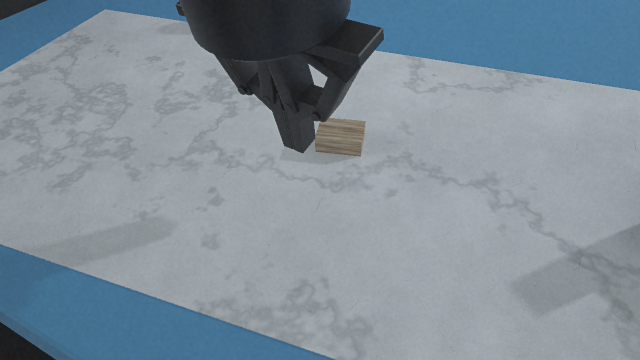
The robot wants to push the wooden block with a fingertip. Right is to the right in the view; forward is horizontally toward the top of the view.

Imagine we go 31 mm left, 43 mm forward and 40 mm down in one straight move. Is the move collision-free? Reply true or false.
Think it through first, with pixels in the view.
Path of the gripper's tip: (299, 141) to (257, 150)
Height above the table: 36 mm to -4 mm
After 58 mm, a finger hits the table at (255, 155).
Answer: false
